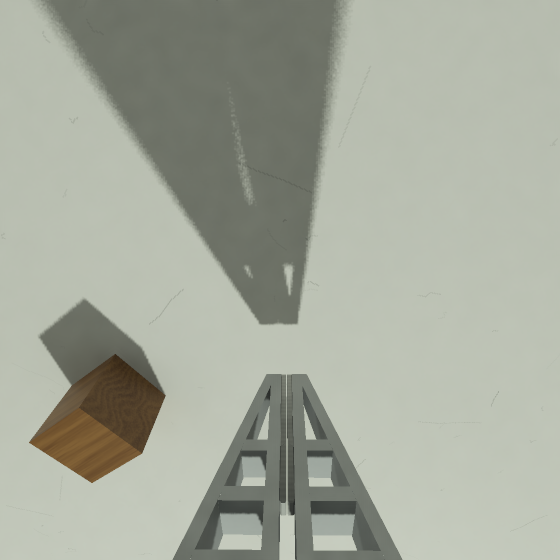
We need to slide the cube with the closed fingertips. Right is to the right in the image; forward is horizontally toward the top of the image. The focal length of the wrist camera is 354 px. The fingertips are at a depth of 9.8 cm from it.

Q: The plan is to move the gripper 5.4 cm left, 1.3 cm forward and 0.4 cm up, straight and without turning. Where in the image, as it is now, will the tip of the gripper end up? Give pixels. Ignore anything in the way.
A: (73, 348)

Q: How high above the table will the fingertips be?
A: 1.7 cm

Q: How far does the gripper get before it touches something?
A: All the way

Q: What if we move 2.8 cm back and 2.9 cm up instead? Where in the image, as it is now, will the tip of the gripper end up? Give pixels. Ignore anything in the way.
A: (285, 555)
